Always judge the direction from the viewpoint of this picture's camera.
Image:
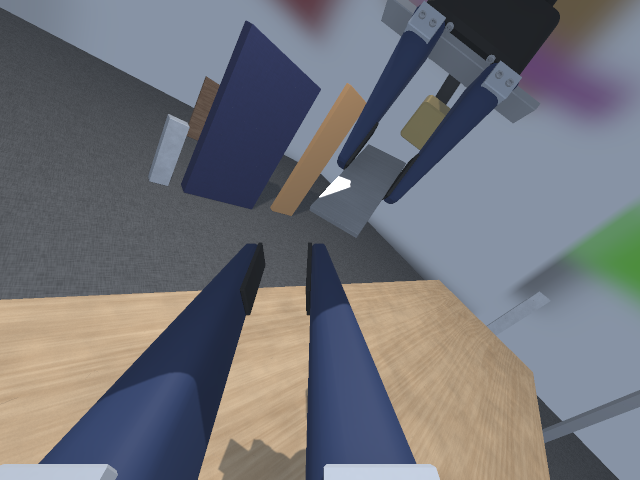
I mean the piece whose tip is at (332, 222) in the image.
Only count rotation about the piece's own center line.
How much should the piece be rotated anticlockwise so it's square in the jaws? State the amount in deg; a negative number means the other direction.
-12

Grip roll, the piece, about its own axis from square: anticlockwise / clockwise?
Anticlockwise

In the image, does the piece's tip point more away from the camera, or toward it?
Toward
